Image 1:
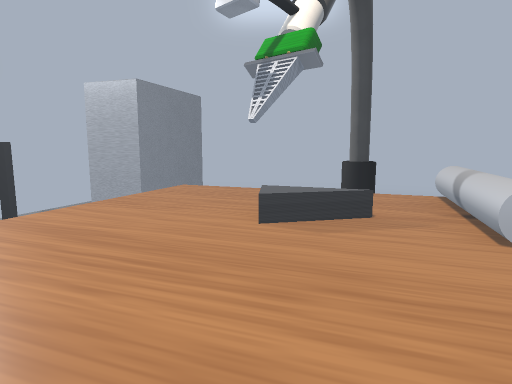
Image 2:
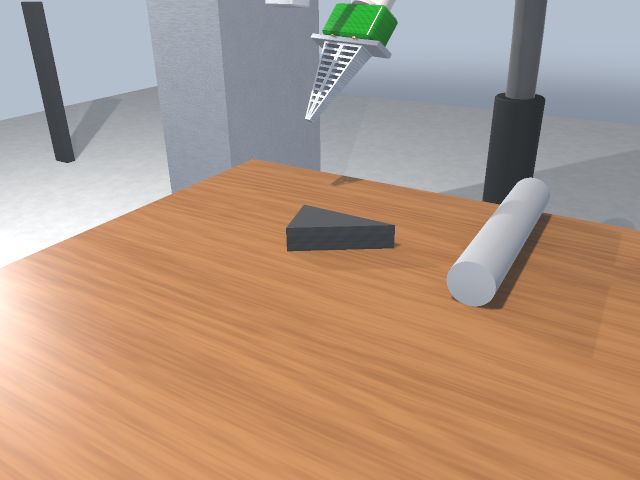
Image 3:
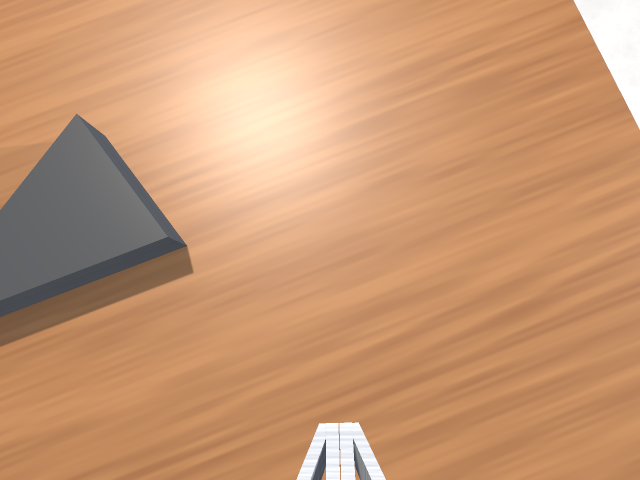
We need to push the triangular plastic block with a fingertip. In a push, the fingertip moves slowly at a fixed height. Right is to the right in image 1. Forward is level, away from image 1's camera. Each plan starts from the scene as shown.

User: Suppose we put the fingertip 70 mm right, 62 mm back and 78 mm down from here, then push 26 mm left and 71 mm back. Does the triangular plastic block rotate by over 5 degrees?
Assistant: Yes

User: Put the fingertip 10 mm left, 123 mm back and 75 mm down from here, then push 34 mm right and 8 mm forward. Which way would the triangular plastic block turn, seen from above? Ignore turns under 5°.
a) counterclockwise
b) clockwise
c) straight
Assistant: c

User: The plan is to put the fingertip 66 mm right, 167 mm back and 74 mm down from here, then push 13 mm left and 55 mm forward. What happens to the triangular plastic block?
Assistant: It slides, and turns counterclockwise by about 30° (seen from above).

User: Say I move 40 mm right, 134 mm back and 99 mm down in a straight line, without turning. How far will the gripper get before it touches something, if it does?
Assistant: About 110 mm

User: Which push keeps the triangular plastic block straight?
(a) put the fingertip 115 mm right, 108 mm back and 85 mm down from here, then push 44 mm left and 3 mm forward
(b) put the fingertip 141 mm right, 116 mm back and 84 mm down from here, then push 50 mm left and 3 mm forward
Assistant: (b)

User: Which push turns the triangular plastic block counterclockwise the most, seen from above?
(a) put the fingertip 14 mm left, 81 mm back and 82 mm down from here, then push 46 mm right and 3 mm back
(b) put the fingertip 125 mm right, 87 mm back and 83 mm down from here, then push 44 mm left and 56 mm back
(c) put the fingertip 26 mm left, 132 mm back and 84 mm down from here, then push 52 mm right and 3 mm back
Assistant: (c)
